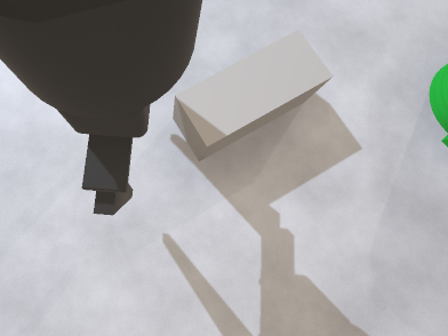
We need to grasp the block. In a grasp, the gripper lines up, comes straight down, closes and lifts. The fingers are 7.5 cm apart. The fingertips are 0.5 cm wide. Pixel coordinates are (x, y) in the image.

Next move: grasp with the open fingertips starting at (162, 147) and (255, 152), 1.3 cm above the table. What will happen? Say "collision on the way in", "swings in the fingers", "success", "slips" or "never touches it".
slips
